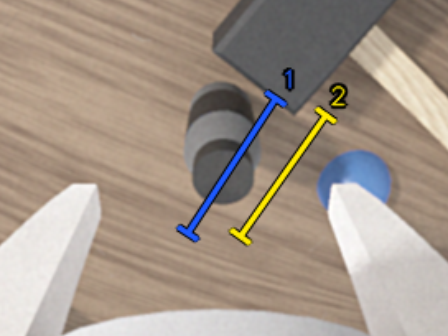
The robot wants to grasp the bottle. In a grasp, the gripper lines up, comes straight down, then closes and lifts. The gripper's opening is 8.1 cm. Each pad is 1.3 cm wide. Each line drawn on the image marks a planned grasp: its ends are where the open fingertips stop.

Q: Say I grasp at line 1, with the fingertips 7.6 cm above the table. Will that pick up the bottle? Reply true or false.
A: true
